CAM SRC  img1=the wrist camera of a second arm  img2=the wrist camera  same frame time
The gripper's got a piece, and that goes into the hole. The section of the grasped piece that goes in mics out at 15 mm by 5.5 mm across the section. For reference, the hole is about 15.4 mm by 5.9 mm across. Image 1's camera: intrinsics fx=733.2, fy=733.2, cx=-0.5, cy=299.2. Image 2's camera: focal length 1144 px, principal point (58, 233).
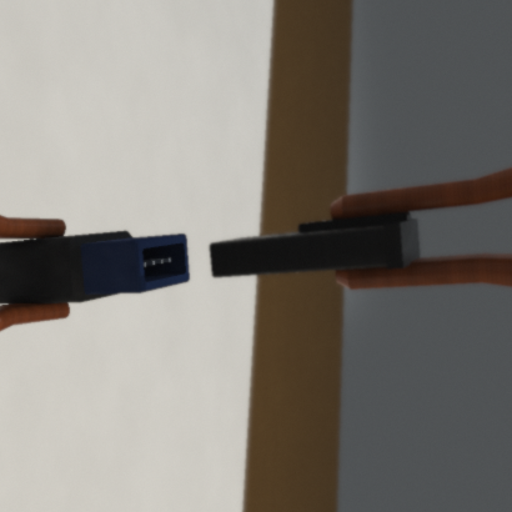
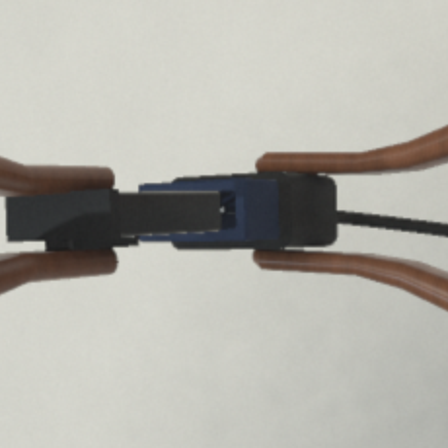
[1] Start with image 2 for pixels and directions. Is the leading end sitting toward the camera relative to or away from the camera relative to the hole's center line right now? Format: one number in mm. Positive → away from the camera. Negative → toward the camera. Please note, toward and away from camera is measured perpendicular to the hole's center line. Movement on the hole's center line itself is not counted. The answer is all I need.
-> -5.1

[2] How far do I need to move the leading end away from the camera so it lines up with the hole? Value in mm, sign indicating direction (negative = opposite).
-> 5.1

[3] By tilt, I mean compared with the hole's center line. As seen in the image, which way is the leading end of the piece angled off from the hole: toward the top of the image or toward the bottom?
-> top

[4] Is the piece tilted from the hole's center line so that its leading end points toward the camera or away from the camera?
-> toward

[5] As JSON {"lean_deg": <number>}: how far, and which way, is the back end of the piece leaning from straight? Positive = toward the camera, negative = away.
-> {"lean_deg": -5}
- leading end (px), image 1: (226, 257)
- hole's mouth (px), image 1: (165, 261)
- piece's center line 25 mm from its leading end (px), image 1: (399, 242)
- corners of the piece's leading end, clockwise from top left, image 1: (207, 243), (240, 237), (243, 269), (211, 278)
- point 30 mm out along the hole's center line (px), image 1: (341, 252)
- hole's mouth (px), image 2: (190, 211)
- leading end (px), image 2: (175, 212)
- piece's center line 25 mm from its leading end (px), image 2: (63, 216)
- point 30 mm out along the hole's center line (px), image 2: (81, 209)
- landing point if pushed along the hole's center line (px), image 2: (220, 213)
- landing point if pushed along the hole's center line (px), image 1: (150, 261)
